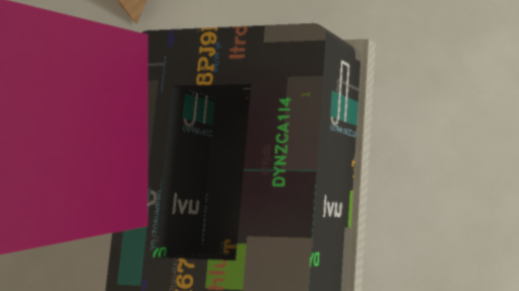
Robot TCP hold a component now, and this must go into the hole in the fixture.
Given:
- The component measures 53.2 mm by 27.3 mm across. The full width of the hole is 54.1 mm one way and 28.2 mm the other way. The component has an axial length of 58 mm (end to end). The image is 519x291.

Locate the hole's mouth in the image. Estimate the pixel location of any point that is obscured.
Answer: x=202, y=170
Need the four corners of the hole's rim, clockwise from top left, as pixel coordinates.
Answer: x=171, y=85, x=251, y=83, x=235, y=260, x=153, y=257
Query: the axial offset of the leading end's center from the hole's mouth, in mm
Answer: 20.0 mm
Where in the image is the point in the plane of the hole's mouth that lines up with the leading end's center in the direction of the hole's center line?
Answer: x=161, y=140
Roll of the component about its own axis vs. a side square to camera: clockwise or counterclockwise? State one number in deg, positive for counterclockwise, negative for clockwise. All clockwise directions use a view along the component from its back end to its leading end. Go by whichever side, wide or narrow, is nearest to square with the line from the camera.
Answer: +1.3
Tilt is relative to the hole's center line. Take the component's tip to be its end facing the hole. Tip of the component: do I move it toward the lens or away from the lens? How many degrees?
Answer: Toward the lens, 4.1°
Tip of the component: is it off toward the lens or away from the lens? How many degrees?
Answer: Away from the lens, 4.1°
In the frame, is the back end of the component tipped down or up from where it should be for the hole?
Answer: down
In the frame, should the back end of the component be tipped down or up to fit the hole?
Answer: up
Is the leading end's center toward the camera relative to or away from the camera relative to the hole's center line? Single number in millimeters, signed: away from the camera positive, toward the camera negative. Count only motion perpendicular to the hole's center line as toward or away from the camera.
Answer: +16.7
